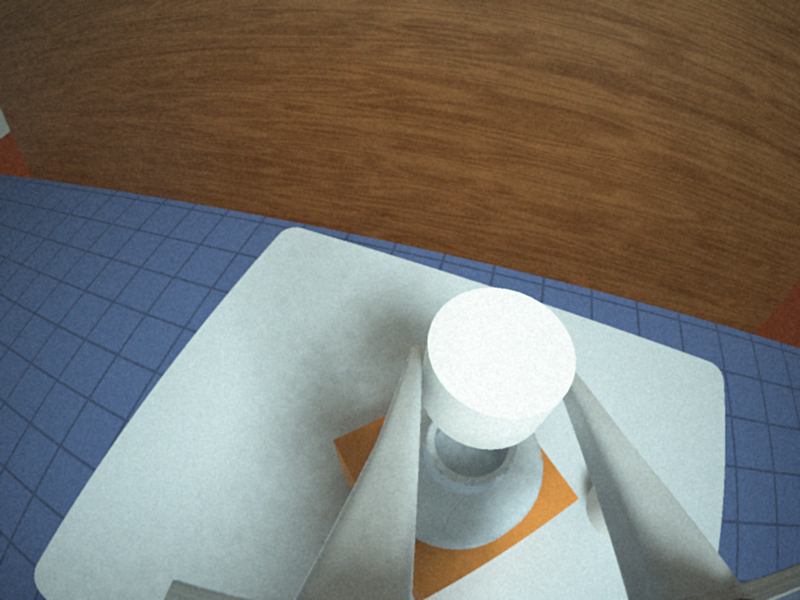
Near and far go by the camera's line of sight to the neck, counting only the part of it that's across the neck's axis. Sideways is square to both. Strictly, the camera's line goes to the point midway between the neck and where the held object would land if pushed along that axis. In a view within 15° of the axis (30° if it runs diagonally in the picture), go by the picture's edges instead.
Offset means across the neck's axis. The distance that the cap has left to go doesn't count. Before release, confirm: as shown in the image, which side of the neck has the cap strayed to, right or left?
Left

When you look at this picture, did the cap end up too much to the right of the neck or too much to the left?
left

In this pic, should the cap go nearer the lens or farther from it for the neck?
Nearer

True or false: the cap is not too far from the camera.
False

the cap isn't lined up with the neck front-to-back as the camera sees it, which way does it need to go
forward, toward the camera

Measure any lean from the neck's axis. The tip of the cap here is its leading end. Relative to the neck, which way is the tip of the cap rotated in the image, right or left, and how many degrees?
Left, 2 degrees
